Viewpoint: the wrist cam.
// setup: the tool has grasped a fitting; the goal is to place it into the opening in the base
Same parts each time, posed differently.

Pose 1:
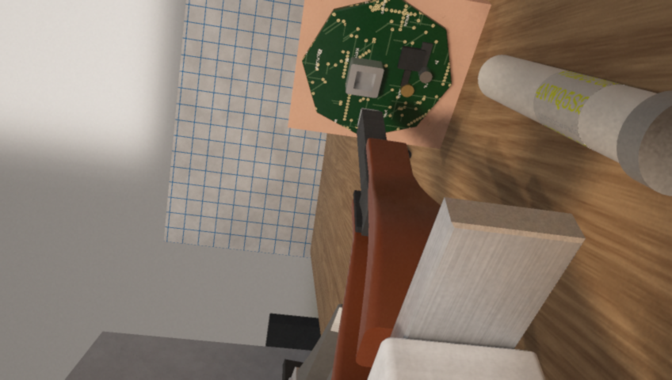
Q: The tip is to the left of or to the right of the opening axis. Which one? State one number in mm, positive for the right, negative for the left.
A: 0.0
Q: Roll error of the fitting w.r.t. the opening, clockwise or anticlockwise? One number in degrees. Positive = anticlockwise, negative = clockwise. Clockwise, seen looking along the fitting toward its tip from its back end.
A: 0
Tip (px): x=368, y=114
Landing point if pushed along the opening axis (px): x=364, y=81
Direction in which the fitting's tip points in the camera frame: [-0.01, -0.62, 0.78]
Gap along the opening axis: 27.7 mm

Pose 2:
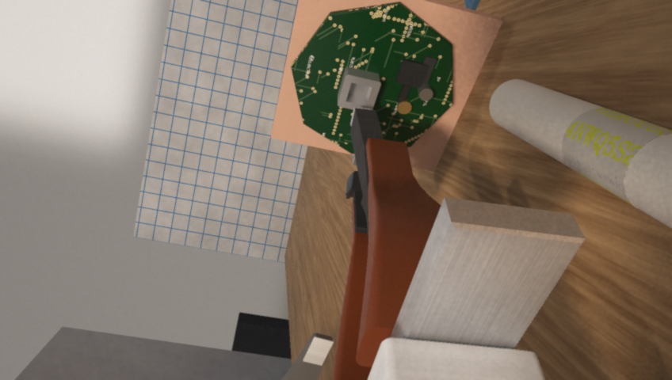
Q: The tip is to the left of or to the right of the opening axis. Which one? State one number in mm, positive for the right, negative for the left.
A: 0.1
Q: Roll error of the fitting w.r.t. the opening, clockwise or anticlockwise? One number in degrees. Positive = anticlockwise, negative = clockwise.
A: 4
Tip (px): x=360, y=112
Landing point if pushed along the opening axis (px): x=360, y=105
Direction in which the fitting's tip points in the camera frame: [-0.09, -0.63, 0.77]
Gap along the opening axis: 5.6 mm

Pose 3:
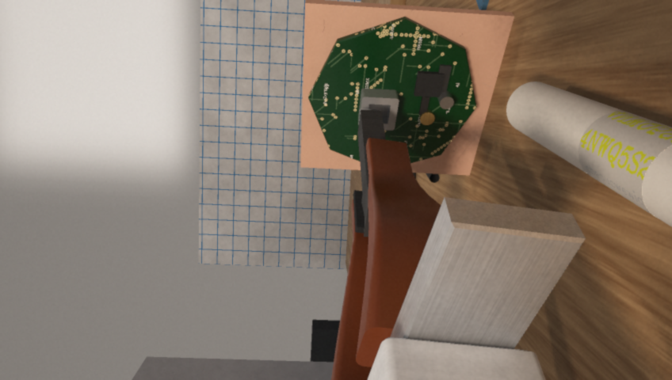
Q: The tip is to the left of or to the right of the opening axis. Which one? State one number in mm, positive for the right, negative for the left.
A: -3.9
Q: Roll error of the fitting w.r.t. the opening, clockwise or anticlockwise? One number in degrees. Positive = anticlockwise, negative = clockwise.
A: 0
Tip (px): x=368, y=114
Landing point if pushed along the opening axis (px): x=368, y=114
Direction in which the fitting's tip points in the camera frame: [-0.01, -0.62, 0.78]
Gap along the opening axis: 0.2 mm

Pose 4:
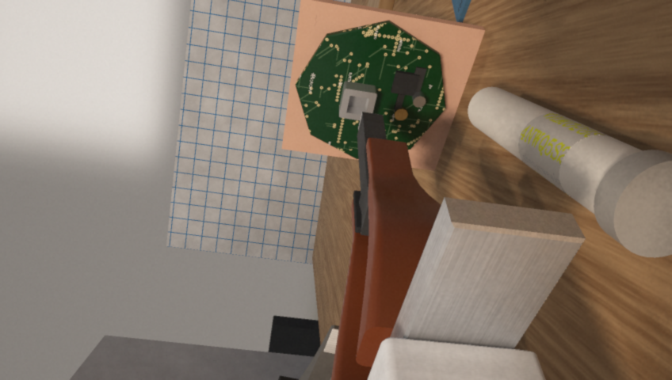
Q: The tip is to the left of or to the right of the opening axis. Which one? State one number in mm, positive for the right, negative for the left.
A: 4.2
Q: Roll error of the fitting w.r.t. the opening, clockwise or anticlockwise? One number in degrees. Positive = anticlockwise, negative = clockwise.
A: 0
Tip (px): x=369, y=118
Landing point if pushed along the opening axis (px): x=366, y=92
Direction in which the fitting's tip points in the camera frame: [0.00, -0.59, 0.81]
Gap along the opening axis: 20.7 mm

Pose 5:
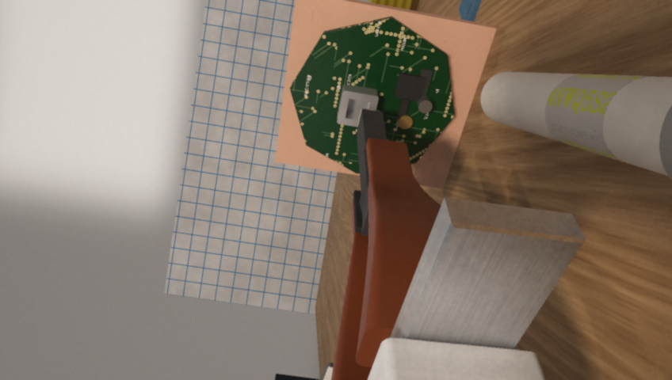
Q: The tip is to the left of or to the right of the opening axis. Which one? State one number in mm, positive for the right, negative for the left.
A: 4.1
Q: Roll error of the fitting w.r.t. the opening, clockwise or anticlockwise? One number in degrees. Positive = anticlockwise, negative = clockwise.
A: 0
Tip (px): x=368, y=114
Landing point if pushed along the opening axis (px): x=368, y=112
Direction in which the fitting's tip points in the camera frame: [-0.01, -0.62, 0.78]
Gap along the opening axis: 2.0 mm

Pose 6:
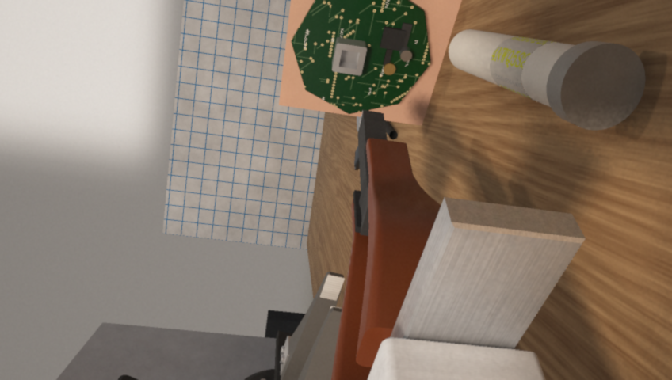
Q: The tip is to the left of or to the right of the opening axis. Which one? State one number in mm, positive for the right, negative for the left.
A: 6.2
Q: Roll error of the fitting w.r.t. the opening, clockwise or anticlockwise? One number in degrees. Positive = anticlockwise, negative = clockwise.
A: 0
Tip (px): x=369, y=116
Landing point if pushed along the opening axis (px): x=363, y=61
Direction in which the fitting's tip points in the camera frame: [0.01, -0.61, 0.79]
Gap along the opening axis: 49.5 mm

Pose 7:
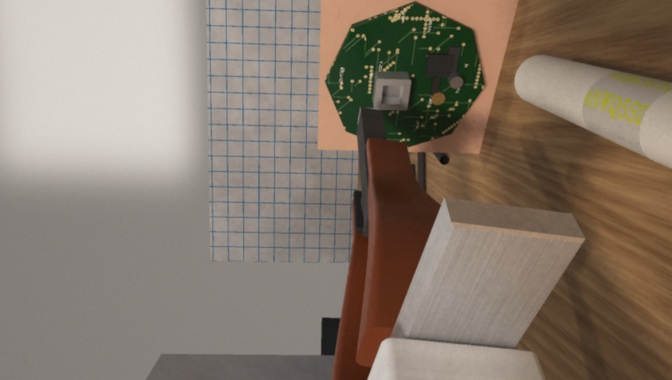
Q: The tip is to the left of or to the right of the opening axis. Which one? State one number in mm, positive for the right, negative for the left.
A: -10.6
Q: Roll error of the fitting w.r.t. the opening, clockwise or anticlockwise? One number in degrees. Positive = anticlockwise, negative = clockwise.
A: -5
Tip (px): x=367, y=112
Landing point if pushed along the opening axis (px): x=365, y=94
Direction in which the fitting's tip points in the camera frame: [-0.02, -0.63, 0.77]
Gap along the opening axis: 14.7 mm

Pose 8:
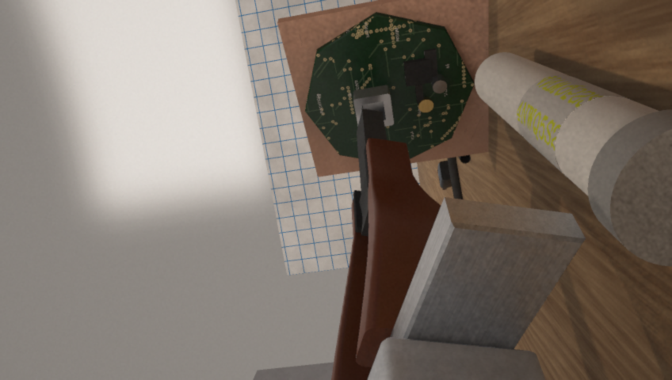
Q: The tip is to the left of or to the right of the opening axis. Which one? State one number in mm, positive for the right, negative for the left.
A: -2.2
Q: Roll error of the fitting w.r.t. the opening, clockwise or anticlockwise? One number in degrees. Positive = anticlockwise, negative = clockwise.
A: -20
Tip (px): x=368, y=114
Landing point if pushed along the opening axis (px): x=368, y=113
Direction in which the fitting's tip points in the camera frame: [-0.01, -0.62, 0.78]
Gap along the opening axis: 0.7 mm
